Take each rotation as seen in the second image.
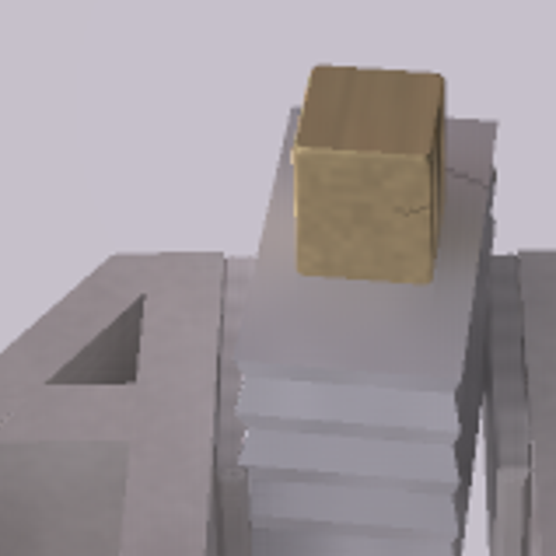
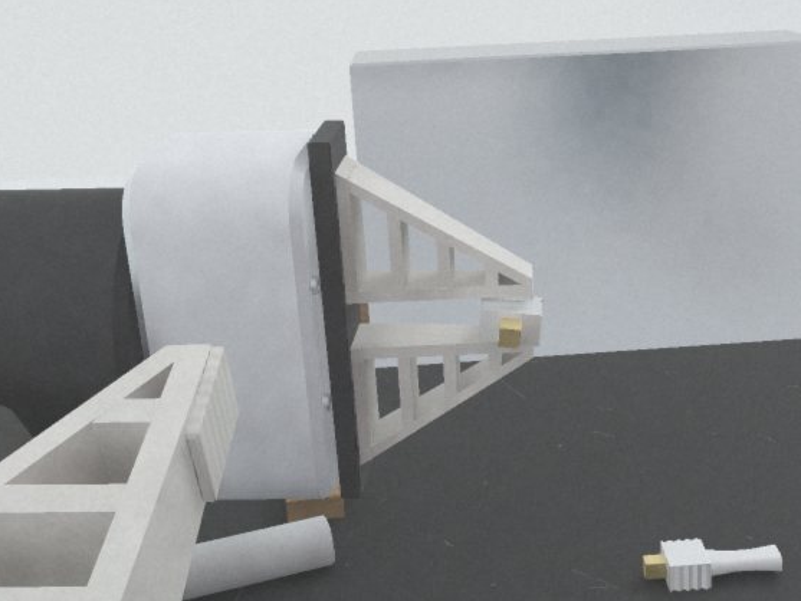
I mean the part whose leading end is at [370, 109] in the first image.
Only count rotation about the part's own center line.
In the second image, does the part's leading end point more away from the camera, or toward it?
Toward

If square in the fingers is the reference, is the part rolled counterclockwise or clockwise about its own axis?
Clockwise

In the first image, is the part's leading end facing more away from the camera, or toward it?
Toward

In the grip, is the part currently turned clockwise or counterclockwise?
Clockwise
